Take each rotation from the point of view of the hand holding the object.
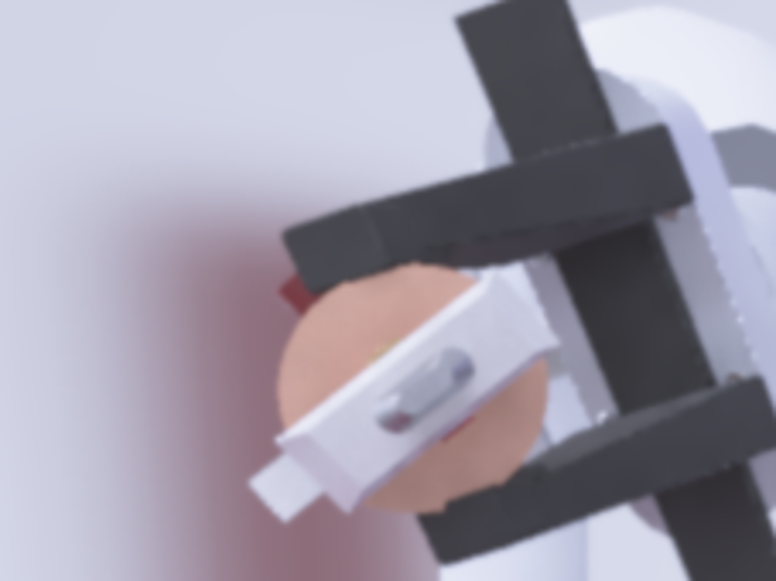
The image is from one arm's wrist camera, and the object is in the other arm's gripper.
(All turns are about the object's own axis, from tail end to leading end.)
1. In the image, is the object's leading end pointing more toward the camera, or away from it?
Toward

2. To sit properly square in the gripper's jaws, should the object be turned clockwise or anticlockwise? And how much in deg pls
19 deg anticlockwise
